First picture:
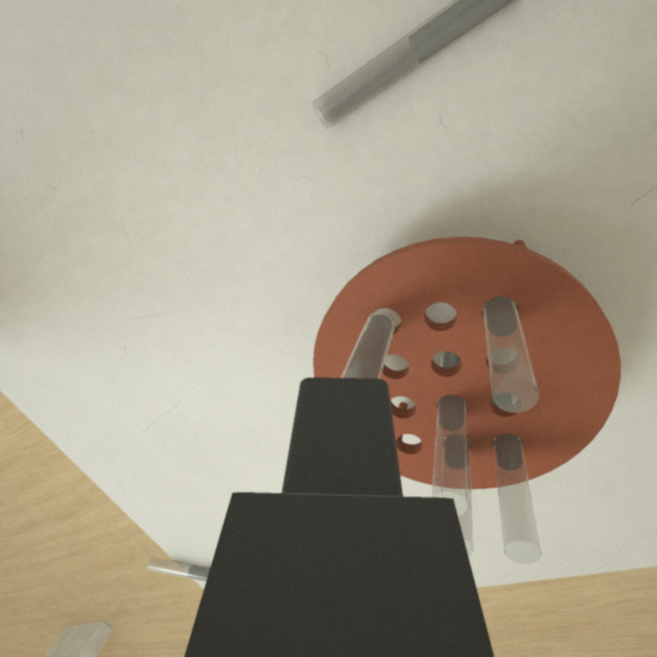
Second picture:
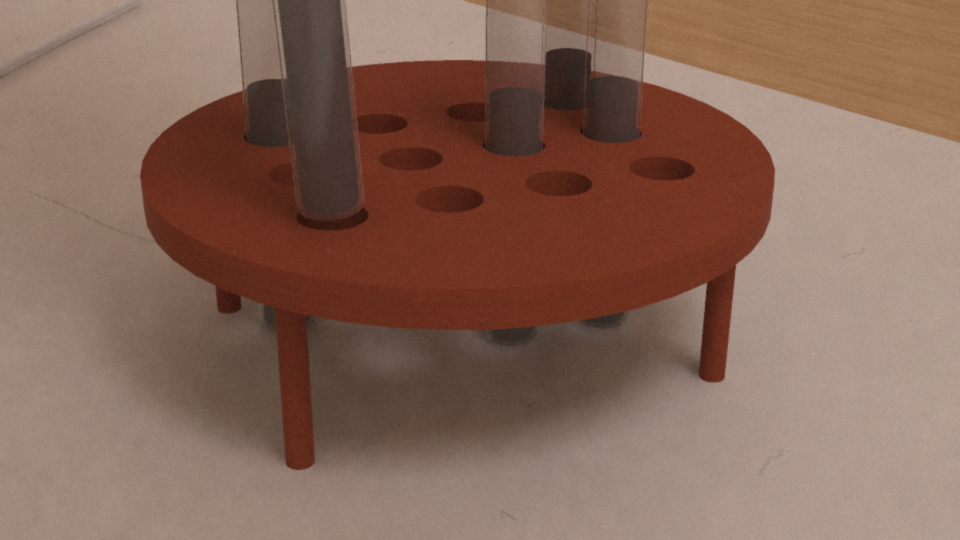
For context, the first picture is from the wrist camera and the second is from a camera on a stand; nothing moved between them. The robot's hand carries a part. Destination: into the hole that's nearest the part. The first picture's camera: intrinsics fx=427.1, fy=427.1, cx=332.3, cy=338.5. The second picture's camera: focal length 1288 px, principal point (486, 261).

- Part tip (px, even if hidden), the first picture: (381, 323)
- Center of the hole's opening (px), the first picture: (385, 322)
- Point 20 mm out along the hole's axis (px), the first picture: (377, 348)
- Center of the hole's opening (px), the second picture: (332, 215)
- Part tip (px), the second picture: (331, 208)
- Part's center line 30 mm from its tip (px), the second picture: (312, 29)
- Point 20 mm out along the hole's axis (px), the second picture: (327, 100)
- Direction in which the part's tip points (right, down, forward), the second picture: [0.05, 0.90, 0.44]
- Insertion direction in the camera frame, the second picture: [-0.01, 0.90, 0.43]
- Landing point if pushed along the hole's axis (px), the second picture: (331, 219)
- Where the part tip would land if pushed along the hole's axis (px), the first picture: (381, 321)

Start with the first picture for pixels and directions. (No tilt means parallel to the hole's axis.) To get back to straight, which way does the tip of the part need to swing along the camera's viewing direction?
Toward the camera

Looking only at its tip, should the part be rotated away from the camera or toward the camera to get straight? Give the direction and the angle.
Toward the camera, 3.0°

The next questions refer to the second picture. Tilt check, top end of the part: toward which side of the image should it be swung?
Right

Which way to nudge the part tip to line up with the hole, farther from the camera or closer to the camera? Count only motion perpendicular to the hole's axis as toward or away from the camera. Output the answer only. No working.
Farther
